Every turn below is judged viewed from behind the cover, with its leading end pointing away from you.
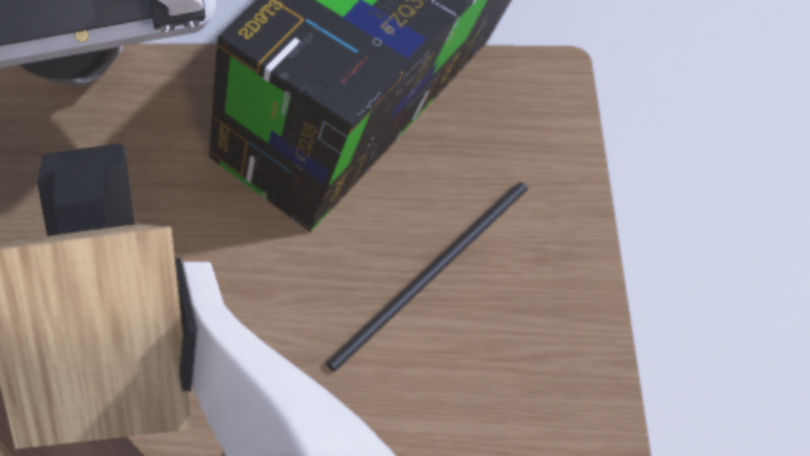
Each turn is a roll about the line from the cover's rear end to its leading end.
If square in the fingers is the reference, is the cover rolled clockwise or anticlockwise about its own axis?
Anticlockwise

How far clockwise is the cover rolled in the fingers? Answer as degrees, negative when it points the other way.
-9
